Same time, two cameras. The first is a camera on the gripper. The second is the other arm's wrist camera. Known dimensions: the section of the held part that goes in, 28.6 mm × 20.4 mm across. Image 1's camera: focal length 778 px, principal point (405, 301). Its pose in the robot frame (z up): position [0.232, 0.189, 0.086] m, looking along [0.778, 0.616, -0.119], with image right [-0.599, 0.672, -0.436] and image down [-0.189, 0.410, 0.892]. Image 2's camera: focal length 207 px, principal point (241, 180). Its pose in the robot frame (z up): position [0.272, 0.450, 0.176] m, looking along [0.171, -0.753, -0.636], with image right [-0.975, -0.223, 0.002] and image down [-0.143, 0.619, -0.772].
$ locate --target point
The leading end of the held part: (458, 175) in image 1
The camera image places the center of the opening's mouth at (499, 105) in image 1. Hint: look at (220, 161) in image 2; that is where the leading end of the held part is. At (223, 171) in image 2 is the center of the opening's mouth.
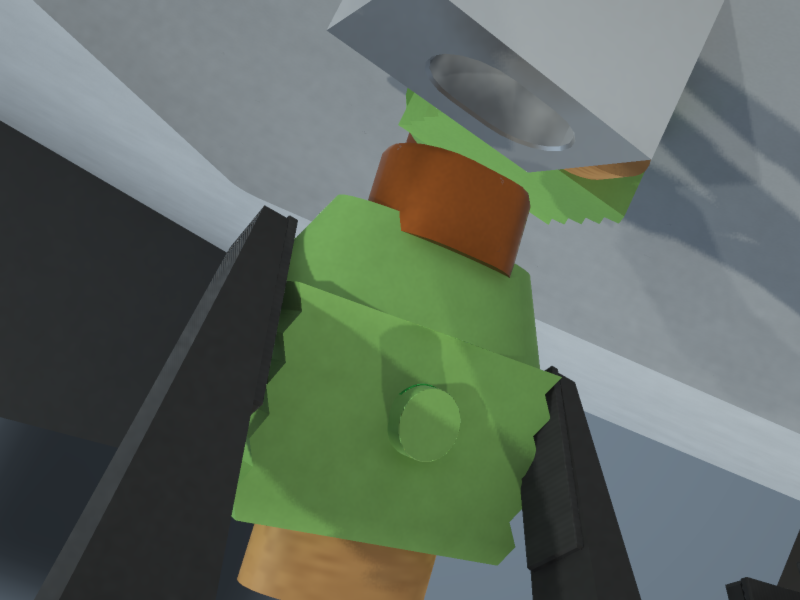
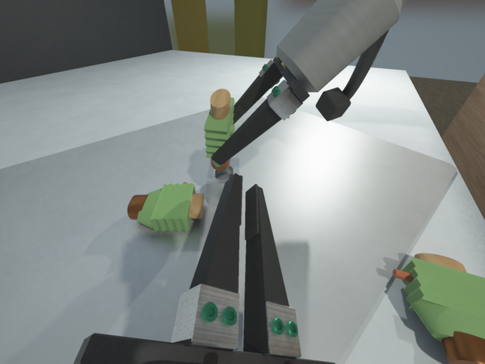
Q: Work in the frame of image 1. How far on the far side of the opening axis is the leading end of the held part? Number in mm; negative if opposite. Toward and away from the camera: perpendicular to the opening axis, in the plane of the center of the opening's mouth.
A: 2.1
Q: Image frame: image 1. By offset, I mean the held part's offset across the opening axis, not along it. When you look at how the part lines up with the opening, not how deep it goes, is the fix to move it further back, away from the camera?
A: No
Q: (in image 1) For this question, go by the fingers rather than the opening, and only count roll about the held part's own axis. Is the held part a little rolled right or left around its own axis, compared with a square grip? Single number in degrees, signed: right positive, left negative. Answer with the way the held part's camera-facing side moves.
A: 5
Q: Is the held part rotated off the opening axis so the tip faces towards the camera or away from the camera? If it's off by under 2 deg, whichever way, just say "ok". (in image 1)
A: ok
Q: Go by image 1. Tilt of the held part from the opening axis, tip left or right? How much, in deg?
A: Left, 9 deg
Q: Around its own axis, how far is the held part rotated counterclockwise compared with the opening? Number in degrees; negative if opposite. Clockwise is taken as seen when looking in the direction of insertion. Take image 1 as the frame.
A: -5
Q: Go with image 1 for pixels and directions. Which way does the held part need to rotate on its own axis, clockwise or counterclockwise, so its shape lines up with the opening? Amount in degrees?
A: Counterclockwise, 5 deg
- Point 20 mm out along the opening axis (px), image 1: (450, 206)
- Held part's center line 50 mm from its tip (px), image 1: (375, 453)
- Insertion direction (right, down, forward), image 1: [0.44, -0.89, 0.12]
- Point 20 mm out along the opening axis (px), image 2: (222, 157)
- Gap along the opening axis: 13.8 mm
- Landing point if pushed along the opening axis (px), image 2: (221, 171)
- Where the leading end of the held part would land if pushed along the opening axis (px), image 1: (492, 107)
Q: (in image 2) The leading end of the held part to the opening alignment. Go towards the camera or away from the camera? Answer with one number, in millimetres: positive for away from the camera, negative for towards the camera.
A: -0.3
